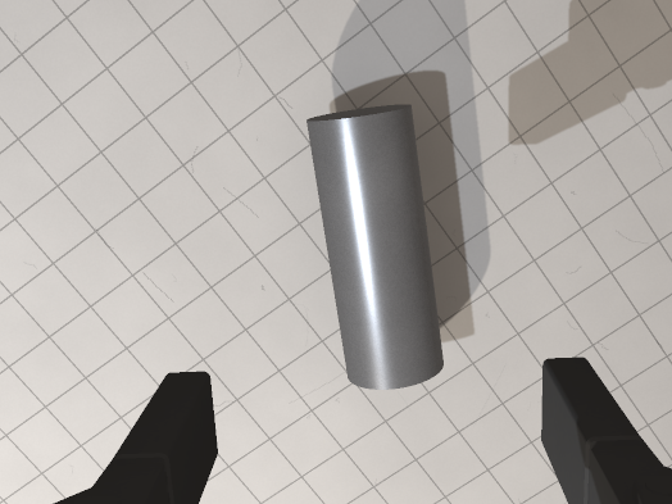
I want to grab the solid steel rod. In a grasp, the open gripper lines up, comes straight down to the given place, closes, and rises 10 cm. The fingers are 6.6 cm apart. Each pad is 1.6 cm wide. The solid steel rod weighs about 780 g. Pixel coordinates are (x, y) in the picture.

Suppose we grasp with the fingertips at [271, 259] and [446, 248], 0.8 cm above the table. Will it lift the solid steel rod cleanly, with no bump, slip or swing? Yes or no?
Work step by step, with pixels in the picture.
Way in: clear.
The fingers overlap it by 2.9 cm from their tips.
Width at the pads: 3.6 cm
Once gripped, the pads press on it head-on.
Weight: about 780 g
Center of mass: [377, 246], 0.5 cm horizontally from the middle of where it's gripped
The pads can hold that.
Answer: Yes
